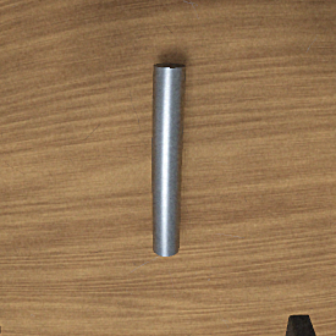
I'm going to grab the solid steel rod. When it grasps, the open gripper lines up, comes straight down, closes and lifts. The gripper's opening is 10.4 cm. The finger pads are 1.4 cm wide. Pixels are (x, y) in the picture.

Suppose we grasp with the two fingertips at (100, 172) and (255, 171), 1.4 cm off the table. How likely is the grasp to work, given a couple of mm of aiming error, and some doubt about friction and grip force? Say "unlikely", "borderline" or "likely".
borderline
